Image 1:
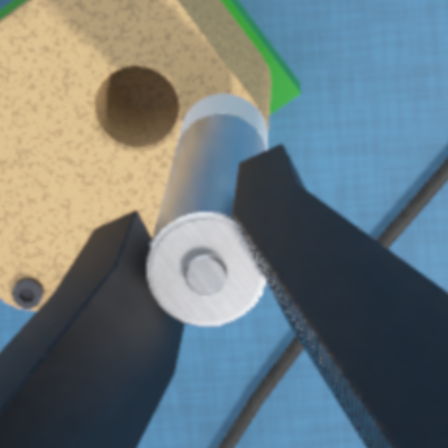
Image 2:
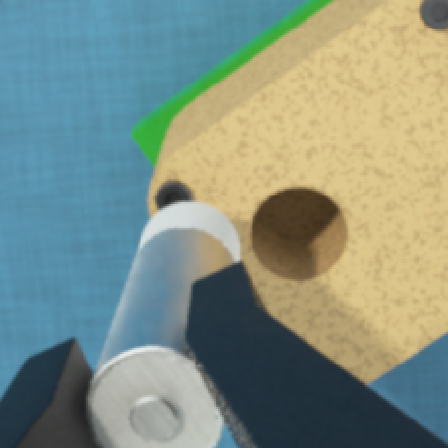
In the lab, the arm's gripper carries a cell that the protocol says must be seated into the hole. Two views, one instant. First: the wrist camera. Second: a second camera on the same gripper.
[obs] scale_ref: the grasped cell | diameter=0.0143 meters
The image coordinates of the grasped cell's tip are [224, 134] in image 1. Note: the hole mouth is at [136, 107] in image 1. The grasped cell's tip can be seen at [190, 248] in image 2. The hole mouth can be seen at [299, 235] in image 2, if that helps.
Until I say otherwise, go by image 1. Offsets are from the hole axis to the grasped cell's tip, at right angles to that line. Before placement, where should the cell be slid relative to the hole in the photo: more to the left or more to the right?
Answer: It should be slid more to the left.
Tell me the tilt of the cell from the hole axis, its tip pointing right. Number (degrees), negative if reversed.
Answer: -1.1
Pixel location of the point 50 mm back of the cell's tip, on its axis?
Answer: [206, 271]
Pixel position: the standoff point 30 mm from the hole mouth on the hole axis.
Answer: [106, 170]
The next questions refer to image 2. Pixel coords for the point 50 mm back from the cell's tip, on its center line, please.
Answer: [154, 414]
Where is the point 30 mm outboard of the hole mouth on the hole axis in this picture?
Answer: [308, 310]
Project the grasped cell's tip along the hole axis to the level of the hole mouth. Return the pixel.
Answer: [194, 226]
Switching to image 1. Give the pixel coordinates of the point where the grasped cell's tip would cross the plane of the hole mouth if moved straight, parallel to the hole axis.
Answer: [227, 115]
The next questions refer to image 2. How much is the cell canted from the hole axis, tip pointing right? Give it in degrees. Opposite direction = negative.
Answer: 1.3
